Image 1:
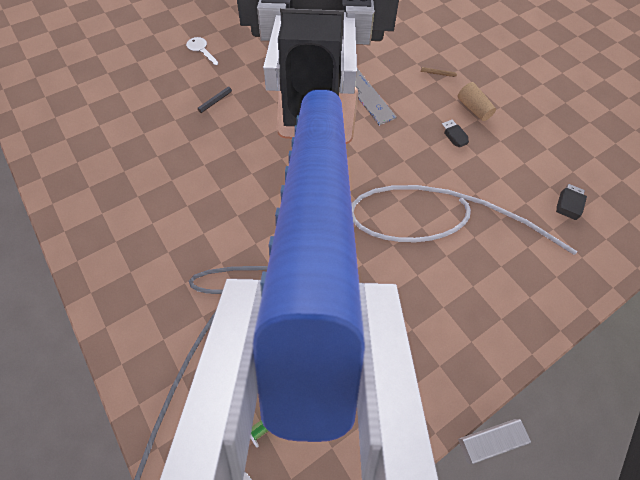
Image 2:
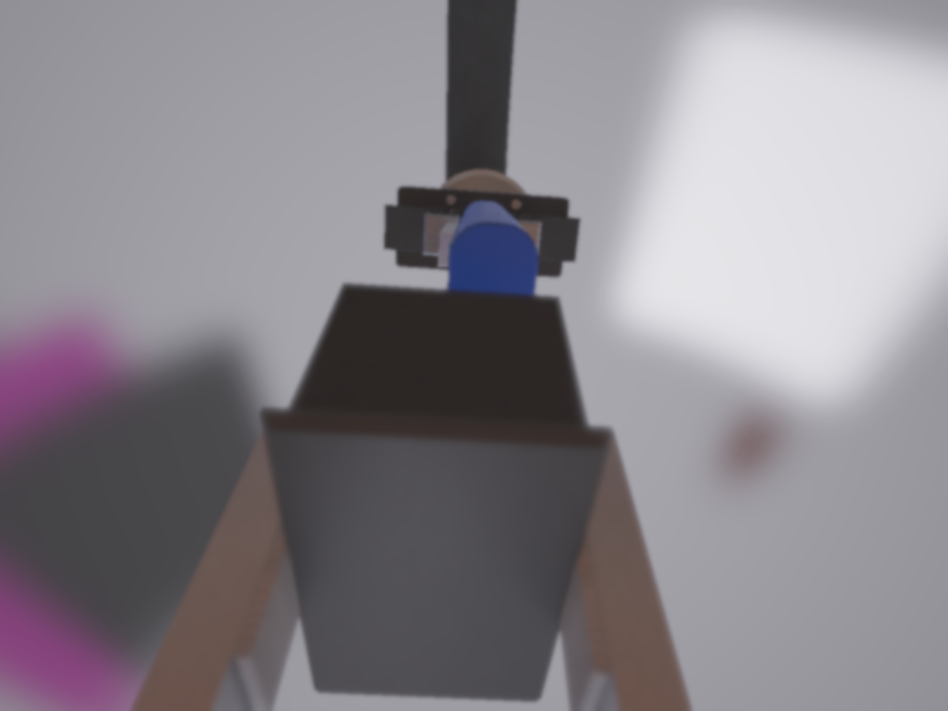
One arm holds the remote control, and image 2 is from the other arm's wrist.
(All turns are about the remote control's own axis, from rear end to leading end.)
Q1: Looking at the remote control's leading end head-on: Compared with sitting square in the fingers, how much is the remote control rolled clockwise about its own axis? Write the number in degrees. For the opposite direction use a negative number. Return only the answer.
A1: 0.0
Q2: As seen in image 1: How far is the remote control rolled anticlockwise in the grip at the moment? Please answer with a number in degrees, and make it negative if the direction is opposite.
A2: 0.0
